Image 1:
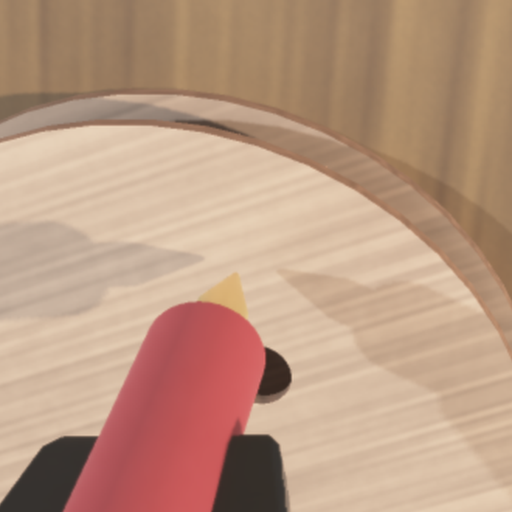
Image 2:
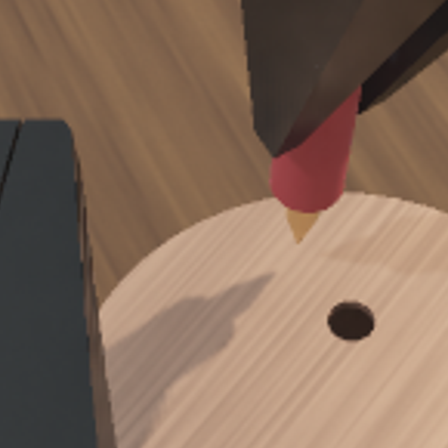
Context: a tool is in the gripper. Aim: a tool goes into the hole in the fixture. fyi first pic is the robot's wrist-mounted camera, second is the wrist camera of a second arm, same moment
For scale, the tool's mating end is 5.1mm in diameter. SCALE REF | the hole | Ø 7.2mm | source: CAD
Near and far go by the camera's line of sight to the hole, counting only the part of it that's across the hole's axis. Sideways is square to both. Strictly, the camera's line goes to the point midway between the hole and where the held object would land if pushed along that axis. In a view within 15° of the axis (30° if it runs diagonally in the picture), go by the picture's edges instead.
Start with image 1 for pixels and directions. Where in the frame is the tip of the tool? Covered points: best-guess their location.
(235, 275)
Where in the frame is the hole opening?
(258, 374)
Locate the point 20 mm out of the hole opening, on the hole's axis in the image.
(215, 479)
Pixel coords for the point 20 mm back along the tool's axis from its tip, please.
(194, 381)
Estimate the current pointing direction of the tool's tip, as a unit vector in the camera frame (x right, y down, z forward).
[0.00, -0.48, 0.88]
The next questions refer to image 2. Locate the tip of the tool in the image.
(298, 241)
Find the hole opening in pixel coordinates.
(351, 321)
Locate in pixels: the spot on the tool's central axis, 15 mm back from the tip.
(306, 183)
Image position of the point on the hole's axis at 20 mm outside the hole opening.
(360, 247)
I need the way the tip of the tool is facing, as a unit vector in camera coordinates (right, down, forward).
[-0.14, 0.68, 0.72]
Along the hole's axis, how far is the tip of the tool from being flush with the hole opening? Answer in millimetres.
4.6 mm
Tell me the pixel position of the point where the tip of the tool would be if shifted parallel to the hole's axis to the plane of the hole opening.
(297, 258)
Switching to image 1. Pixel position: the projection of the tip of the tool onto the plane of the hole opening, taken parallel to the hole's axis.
(245, 256)
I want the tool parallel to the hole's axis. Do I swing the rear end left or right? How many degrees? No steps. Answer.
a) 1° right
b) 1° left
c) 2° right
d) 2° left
d
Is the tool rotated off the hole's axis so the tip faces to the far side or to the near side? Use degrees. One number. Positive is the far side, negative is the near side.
-1
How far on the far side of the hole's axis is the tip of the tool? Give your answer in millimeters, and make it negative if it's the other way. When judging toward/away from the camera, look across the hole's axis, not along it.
-12.5
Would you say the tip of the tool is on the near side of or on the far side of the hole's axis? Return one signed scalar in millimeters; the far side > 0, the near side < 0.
-12.5
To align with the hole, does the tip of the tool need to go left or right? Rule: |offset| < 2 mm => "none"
Right
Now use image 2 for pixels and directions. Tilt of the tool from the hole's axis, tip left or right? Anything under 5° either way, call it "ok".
ok
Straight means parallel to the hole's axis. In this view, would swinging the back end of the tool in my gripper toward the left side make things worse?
No
